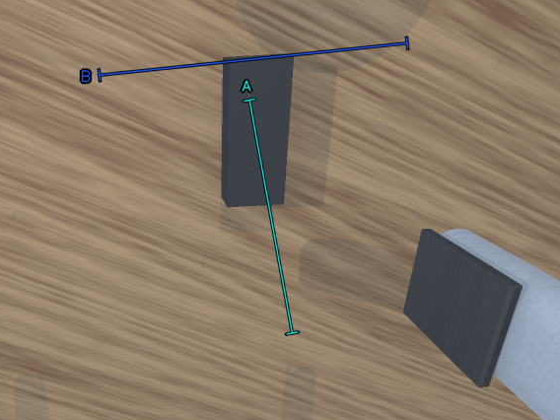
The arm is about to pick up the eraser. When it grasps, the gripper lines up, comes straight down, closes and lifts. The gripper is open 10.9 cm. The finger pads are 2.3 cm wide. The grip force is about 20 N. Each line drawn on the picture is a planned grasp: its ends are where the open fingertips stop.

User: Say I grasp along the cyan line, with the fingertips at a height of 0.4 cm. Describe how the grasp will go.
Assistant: A finger hits the eraser on the way in.
